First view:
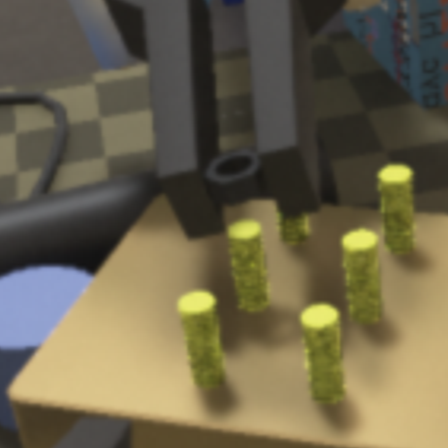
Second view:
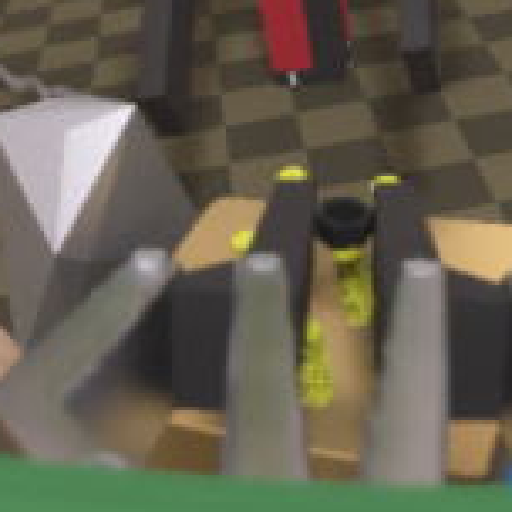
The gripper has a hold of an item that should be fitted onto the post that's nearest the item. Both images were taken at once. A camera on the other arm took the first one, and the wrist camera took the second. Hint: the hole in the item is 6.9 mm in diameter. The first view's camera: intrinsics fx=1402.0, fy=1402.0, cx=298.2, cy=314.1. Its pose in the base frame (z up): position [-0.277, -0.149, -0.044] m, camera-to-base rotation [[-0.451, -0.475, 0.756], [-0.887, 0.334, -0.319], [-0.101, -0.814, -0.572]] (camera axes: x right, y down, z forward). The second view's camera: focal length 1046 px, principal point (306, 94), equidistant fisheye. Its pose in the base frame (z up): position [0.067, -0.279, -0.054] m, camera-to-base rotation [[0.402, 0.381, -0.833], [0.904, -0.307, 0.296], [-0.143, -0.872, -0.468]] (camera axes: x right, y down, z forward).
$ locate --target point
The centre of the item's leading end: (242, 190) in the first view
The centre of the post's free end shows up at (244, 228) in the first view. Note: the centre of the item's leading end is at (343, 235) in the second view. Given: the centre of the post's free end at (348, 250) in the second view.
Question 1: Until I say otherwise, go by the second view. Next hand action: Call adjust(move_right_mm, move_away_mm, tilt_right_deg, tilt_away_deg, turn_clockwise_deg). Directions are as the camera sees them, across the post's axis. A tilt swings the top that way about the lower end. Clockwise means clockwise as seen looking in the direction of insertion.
adjust(0.6, 3.0, -9, 1, 0)
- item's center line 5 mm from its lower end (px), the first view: (234, 166)
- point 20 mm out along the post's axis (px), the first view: (229, 126)
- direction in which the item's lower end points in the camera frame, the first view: [0.25, 0.79, 0.56]
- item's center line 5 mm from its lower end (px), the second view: (344, 212)
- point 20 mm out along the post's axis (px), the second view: (335, 160)
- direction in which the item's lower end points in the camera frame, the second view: [-0.01, 0.88, 0.48]
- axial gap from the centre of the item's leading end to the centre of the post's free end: 6 mm
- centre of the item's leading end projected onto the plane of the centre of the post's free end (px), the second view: (347, 260)
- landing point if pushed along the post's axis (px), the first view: (246, 219)

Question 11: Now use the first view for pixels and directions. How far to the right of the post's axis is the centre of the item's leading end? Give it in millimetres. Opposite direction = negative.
1

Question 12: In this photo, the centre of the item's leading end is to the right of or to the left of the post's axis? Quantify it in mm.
1 mm right
